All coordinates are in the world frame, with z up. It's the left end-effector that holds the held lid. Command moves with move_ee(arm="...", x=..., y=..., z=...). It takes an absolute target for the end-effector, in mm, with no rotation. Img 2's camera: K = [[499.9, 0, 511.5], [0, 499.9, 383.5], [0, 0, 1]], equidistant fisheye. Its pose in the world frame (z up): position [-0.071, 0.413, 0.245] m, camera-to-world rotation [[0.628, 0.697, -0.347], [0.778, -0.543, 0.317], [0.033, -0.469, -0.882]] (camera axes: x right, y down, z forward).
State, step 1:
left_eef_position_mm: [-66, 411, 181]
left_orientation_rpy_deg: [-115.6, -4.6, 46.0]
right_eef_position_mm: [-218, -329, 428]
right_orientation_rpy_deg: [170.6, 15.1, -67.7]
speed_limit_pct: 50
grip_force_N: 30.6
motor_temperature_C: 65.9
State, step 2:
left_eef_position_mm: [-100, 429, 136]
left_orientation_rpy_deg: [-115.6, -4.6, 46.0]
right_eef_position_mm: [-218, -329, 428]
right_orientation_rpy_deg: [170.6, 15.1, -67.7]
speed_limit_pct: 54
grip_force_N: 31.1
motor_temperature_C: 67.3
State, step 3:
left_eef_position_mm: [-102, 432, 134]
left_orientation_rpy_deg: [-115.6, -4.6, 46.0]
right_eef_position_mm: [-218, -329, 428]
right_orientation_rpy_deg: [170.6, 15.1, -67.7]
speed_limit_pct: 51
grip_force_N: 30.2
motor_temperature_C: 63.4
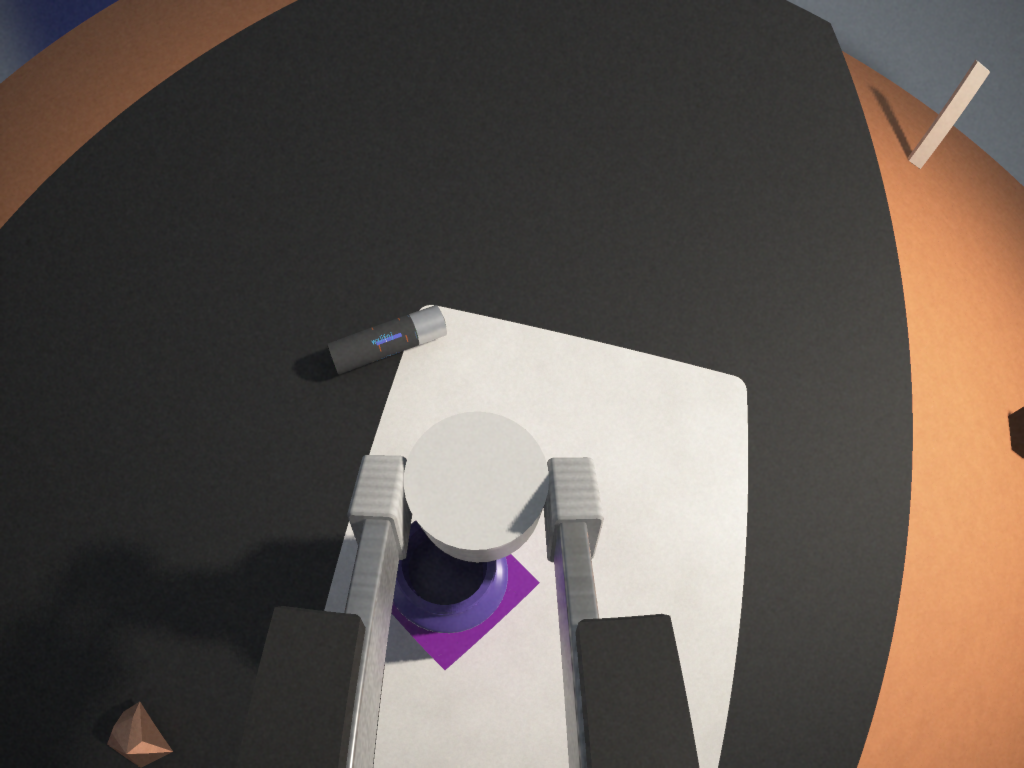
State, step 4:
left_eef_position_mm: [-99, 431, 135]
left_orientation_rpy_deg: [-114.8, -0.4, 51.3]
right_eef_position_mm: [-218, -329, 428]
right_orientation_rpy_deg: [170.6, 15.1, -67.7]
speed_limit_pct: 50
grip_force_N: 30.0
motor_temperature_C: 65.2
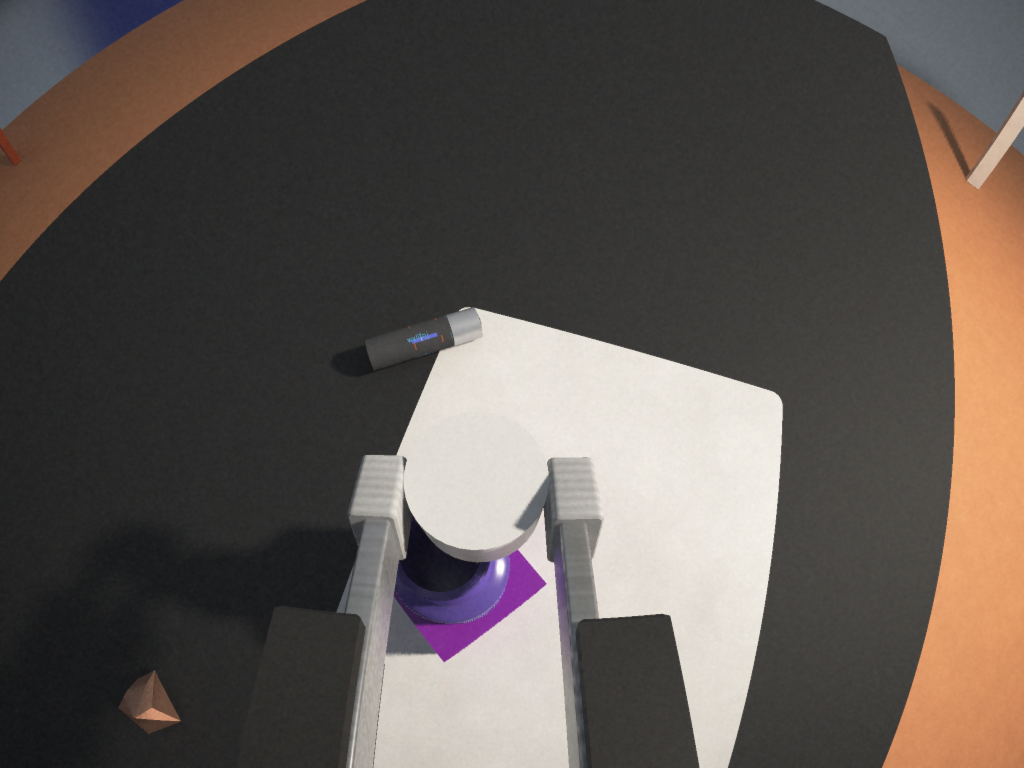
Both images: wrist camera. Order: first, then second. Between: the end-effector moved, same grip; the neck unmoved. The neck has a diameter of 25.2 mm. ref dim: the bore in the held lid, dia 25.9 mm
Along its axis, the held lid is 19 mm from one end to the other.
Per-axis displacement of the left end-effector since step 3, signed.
[3, -1, 1]
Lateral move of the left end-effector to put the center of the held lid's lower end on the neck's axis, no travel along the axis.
move_ee(arm="left", x=-95, y=416, z=135)
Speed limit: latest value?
50%
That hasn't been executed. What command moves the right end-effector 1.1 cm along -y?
move_ee(arm="right", x=-218, y=-340, z=428)
